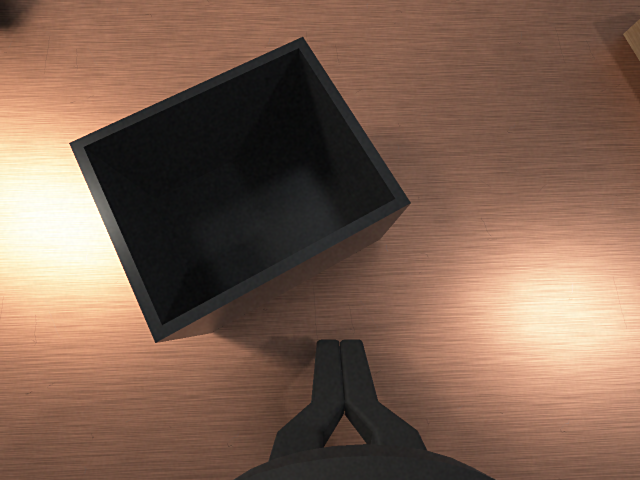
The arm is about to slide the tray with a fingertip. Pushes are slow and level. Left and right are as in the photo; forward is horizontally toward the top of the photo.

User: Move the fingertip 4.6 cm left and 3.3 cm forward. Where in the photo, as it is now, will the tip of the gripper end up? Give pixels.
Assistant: (235, 269)

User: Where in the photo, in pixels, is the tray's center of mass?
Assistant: (254, 203)

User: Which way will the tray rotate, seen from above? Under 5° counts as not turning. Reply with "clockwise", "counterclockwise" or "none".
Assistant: clockwise

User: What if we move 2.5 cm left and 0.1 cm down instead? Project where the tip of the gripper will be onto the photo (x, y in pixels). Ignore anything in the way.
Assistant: (280, 347)

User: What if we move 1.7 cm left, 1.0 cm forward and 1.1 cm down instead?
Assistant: (299, 322)

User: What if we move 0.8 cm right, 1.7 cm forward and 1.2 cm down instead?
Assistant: (354, 307)
